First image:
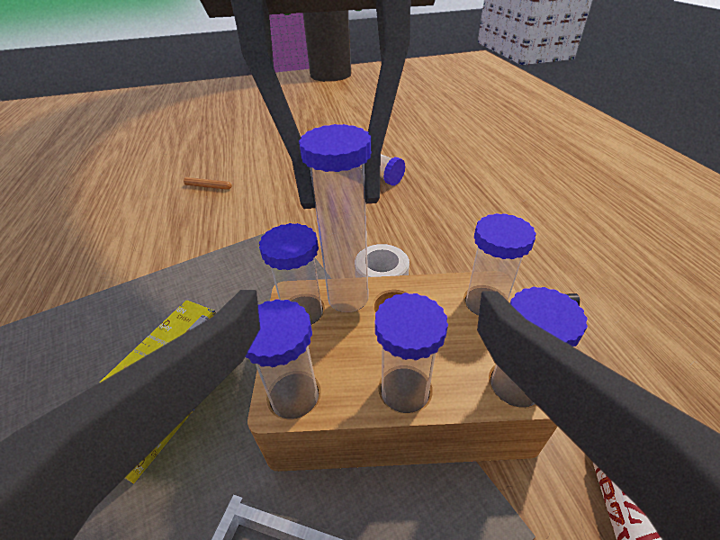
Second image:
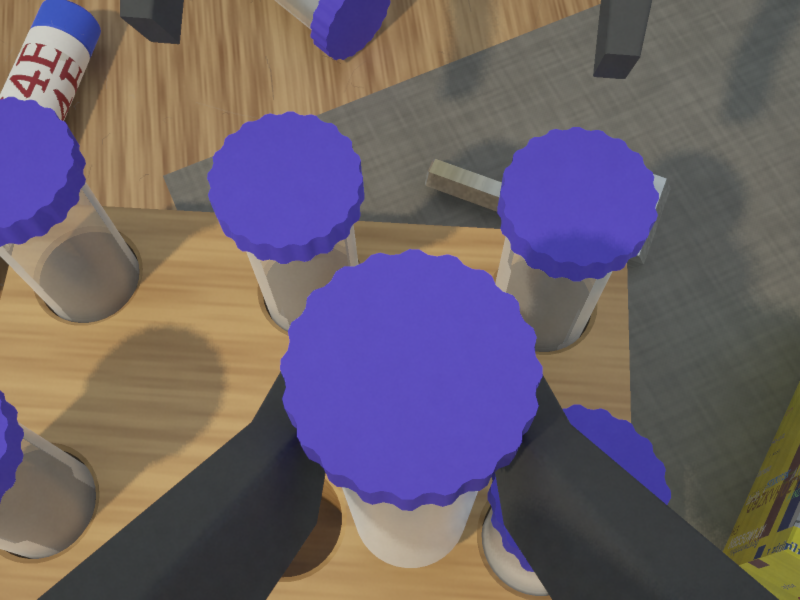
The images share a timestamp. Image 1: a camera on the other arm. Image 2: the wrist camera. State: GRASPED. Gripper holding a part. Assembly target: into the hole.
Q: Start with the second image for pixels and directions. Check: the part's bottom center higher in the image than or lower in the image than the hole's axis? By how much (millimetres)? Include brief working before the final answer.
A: Bottom at [410, 510], hole at [286, 519]
Gap along the axis ≈ 10.0 mm
Pushed straight in, it lands at [410, 518]
Its miss has a component of 0.3 px toward the top of the picture
Scale that way ≈ 4.79 px/mm
Offset = 0.3 / 4.79 = 0.1 mm
Answer: 0.1 mm higher
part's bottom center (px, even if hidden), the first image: [348, 298]
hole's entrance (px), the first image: [394, 305]
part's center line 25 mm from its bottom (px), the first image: [345, 264]
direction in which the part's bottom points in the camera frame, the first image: [0.03, 0.73, 0.68]
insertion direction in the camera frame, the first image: [0.03, 0.73, 0.68]
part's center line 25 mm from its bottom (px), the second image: [410, 486]
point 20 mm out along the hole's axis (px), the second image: [273, 502]
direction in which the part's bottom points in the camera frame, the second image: [0.01, 0.37, 0.93]
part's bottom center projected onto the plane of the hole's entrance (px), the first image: [349, 310]

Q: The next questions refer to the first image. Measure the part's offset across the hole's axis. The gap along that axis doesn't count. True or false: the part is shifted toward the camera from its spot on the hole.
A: True

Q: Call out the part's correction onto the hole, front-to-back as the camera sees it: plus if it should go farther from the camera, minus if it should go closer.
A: +2.9 mm

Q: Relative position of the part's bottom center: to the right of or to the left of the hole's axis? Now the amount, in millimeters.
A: 26.1 mm left

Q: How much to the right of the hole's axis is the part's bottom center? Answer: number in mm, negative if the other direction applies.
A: -26.1
